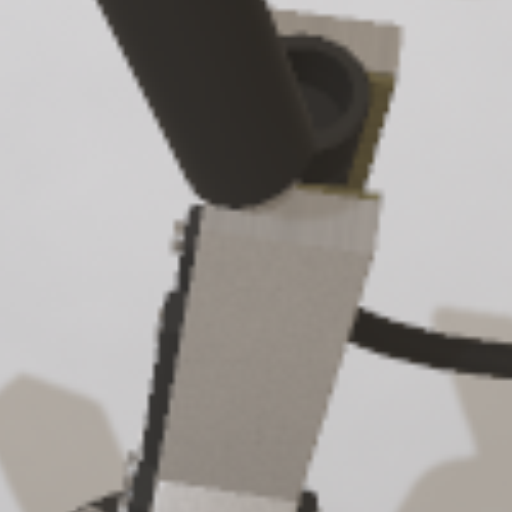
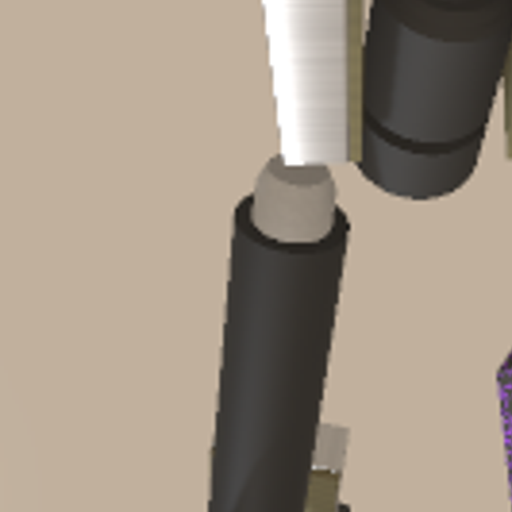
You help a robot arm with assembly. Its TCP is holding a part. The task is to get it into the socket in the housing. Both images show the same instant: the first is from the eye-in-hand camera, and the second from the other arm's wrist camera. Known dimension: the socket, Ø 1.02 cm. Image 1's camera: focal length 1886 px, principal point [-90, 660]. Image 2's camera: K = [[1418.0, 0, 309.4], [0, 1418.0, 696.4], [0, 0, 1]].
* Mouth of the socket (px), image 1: [303, 90]
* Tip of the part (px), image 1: [262, 183]
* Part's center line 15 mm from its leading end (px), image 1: [225, 98]
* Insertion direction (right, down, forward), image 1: [0.05, 0.31, 0.95]
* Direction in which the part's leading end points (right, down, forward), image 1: [0.39, 0.31, 0.86]
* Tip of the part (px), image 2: [298, 168]
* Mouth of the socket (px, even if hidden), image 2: [413, 148]
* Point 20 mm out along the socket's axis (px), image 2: [388, 263]
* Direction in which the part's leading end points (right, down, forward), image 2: [0.12, -0.63, -0.76]
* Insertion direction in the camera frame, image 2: [0.08, -0.33, -0.94]
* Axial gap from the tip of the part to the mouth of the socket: 1 mm
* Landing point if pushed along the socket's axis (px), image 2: [299, 160]
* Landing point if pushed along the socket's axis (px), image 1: [261, 191]

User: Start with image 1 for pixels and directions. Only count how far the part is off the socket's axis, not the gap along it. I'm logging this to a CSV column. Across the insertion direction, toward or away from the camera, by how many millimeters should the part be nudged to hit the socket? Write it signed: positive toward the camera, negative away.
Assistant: -13

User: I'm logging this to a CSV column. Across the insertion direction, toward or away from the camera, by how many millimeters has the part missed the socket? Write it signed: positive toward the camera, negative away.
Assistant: 13

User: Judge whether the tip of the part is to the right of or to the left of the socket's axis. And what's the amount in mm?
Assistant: 2 mm left

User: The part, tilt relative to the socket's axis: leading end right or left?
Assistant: Right

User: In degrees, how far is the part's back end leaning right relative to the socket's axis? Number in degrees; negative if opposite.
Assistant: -19.8

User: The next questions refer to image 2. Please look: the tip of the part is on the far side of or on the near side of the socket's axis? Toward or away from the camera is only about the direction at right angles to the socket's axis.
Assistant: Near side

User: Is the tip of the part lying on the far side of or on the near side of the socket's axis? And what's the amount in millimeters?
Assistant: 4 mm to the near side
